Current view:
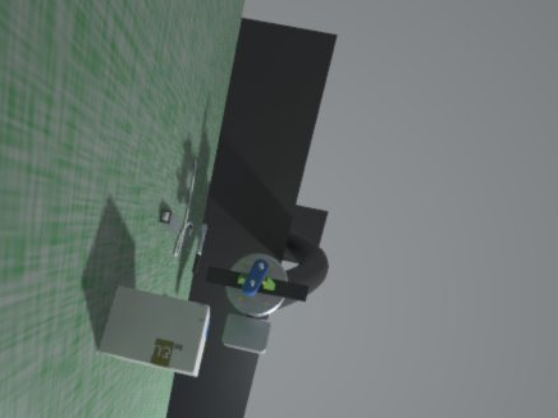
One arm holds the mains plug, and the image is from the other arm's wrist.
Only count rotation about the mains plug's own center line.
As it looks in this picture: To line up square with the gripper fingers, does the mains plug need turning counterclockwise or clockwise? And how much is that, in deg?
counterclockwise, 15.2°
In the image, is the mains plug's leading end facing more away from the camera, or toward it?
toward
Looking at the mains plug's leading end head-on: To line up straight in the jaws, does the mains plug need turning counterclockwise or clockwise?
counterclockwise
